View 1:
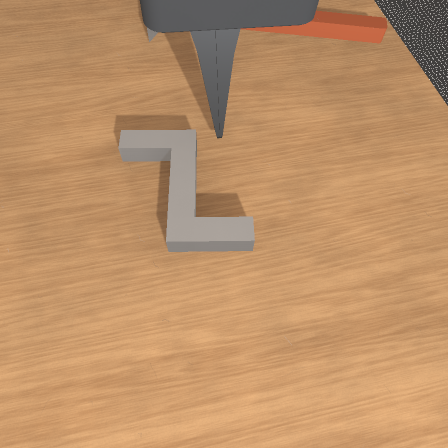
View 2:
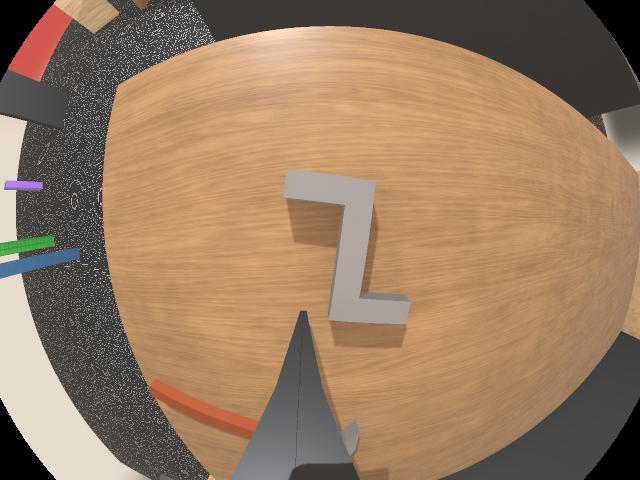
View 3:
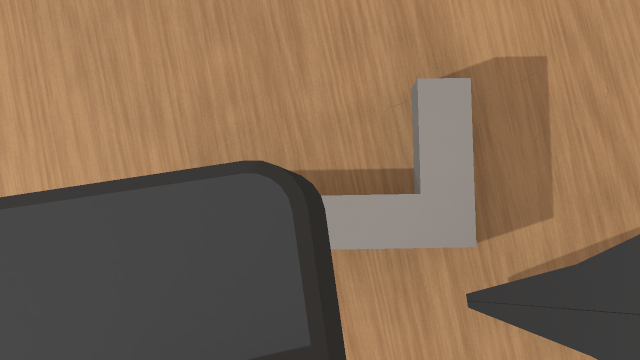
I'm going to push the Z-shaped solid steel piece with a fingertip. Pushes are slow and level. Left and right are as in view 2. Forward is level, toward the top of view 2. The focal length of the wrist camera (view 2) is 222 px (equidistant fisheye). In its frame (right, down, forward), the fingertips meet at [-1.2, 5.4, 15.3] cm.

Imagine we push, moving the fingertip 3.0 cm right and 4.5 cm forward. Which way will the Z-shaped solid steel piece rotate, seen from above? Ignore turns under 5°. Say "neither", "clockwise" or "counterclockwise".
counterclockwise

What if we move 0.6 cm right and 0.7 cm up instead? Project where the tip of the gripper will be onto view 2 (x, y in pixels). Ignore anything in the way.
[311, 318]
